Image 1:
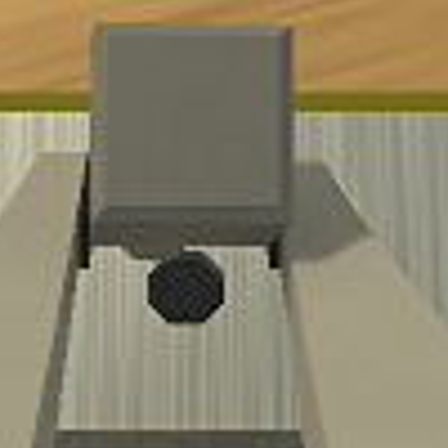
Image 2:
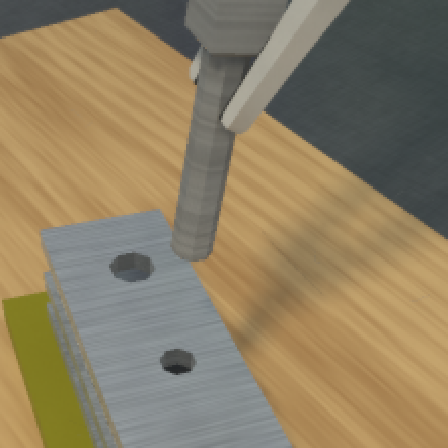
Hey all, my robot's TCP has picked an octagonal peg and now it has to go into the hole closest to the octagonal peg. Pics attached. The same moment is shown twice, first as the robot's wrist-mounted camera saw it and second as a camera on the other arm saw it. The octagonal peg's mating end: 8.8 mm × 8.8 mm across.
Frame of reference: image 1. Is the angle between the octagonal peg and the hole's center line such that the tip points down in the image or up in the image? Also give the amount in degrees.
7° up

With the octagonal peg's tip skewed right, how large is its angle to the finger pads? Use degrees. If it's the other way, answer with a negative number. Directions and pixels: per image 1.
-3

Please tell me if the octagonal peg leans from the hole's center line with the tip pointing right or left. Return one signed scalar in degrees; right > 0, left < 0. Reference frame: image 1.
-3

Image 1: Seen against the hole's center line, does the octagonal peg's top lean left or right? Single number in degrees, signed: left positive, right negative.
-3

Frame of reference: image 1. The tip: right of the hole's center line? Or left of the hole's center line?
left

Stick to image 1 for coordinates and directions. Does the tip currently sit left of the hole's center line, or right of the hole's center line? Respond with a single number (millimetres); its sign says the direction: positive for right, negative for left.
-4

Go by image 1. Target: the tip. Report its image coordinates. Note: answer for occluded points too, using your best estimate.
(152, 217)

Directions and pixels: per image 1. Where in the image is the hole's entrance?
(186, 288)

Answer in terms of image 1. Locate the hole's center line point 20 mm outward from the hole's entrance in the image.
(186, 254)

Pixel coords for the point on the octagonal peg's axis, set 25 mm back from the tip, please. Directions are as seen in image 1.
(164, 190)

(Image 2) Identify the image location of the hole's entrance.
(177, 361)

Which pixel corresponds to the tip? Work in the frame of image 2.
(190, 251)

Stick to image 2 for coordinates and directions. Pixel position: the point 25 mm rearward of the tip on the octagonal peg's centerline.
(209, 151)

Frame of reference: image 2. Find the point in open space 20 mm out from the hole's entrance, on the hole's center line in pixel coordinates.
(181, 305)

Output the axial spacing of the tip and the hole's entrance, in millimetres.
40

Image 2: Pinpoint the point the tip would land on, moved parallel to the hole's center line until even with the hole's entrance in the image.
(182, 370)

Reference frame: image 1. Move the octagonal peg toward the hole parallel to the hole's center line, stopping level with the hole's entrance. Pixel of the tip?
(157, 289)
